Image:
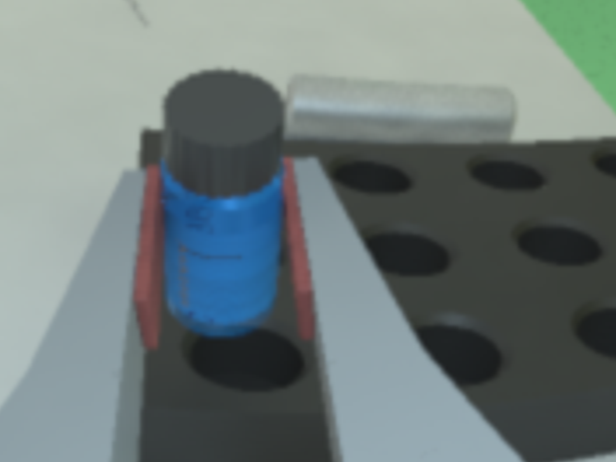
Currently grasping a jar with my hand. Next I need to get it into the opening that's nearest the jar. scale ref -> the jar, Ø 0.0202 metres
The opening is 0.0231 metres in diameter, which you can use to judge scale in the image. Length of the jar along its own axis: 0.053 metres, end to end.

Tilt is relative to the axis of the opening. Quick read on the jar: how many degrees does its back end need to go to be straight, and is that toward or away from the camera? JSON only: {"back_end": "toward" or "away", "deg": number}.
{"back_end": "away", "deg": 17}
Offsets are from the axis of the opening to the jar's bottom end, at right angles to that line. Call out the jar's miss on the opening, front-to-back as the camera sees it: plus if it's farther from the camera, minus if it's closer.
-5.4 mm
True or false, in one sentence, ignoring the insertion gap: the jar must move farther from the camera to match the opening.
True, it must move farther from the camera.
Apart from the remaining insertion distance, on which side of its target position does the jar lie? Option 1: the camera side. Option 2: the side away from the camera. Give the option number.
1
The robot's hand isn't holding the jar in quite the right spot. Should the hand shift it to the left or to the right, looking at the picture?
It should shift it to the right.
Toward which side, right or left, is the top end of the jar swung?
left
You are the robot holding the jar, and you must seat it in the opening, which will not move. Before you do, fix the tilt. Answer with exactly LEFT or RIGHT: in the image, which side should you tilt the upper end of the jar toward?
RIGHT
